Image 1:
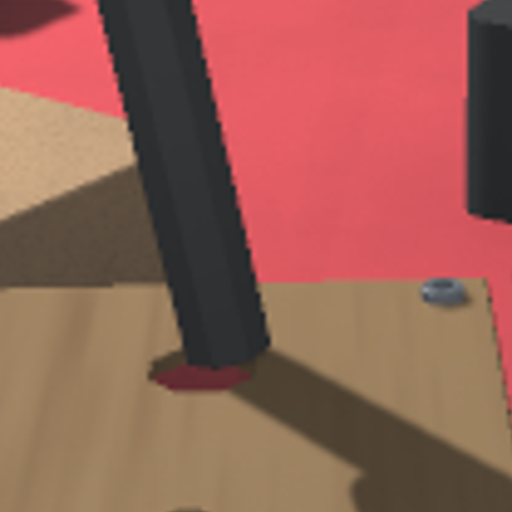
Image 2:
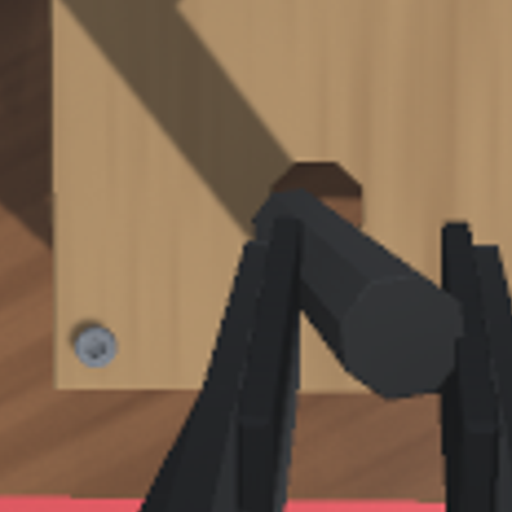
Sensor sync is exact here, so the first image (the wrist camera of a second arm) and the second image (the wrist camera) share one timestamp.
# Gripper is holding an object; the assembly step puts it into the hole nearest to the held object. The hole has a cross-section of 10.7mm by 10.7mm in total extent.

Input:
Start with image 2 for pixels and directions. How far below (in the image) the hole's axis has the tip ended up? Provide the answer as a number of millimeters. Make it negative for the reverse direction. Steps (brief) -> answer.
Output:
Tip at (292,228), hole at (316,205)
Gap along the axis ≈ 1.0 mm
Pushed straight in, it lands at (293,227)
Its miss has a component of 22.5 px down in the image
Scale that way ≈ 8.18 px/mm
Offset = 22.5 / 8.18 = 2.8 mm
Answer: +2.8

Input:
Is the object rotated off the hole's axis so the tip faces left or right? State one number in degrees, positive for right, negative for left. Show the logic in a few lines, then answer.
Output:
Tip at (292,228)
50 mm back along its center line: (359,294)
If it were straight, that would be at (259,290)
The difference has a component of 99.2 px right
At about 11.35 px/mm, that's 99.2 / 11.35 = 8.7 mm
Its rear end leans asin(8.7 / 50) = 10° that way, so its tip points left
Answer: -10

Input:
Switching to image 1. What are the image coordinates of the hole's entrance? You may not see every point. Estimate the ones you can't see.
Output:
(201,369)

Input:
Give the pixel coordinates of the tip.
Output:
(228,349)

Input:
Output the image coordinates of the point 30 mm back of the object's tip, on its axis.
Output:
(166,92)

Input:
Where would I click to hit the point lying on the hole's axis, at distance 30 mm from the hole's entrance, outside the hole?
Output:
(188,105)

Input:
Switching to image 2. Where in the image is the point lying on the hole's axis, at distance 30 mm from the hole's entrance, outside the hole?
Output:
(304,233)

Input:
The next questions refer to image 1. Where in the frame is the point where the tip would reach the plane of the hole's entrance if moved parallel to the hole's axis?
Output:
(228,357)

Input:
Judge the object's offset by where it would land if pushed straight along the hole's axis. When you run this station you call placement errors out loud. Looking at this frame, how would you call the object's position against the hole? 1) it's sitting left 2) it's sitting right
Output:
2
